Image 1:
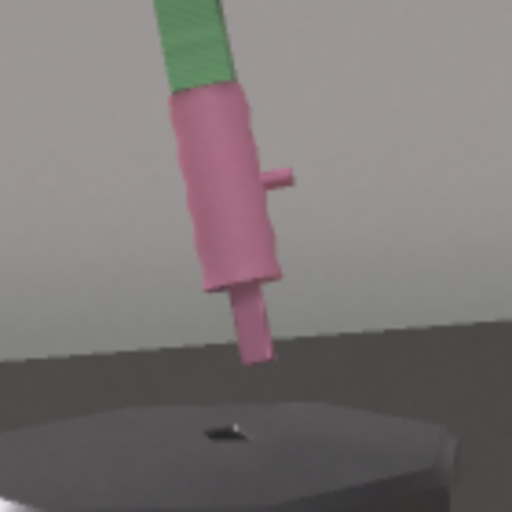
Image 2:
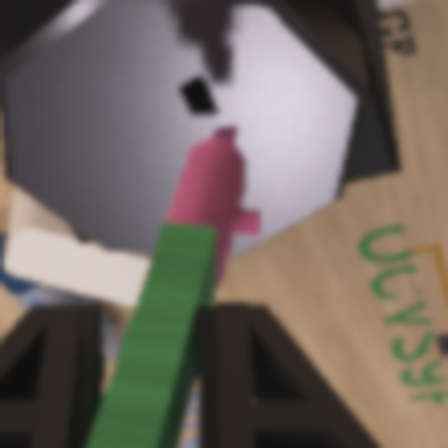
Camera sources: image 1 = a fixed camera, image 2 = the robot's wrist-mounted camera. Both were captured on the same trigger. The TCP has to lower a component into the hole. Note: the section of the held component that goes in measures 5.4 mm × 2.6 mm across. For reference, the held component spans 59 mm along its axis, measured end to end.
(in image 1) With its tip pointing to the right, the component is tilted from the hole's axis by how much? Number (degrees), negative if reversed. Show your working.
Tip at (259, 362)
20 mm back along its center line: (212, 127)
If it were straight, that would be at (248, 122)
The difference has a component of 35.8 px to the left
At about 12.11 px/mm, that's 35.8 / 12.11 = 3.0 mm
Its tail end leans asin(3.0 / 20) = 9° that way, so its tip points to the right
So: 9
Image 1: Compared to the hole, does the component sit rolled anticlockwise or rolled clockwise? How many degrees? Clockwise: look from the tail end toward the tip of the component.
clockwise, 19°
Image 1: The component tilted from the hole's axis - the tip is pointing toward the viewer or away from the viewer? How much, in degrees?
toward, 13°
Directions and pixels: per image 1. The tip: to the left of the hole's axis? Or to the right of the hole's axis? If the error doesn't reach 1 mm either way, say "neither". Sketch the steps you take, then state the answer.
Tip at (259, 362), hole at (226, 434)
Gap along the axis ≈ 6.1 mm
Pushed straight in, it lands at (262, 435)
Its miss has a component of 36.0 px to the right
Scale that way ≈ 12.06 px/mm
Offset = 36.0 / 12.06 = 3.0 mm
So: right
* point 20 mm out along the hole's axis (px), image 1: (215, 195)
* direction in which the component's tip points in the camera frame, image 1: [0.20, 0.97, -0.11]
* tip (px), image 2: (225, 144)
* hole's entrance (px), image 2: (198, 98)
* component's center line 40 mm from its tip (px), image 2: (155, 382)
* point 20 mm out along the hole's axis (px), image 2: (196, 226)
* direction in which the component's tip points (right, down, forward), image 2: [0.16, -0.62, 0.76]
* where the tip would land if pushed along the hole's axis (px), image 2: (225, 107)
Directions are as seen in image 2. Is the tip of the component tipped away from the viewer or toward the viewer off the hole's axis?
away
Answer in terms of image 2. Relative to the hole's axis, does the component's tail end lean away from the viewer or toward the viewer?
toward
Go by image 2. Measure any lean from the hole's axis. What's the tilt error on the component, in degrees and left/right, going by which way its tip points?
9° right
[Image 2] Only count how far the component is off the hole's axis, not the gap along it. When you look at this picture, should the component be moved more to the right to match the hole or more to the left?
left
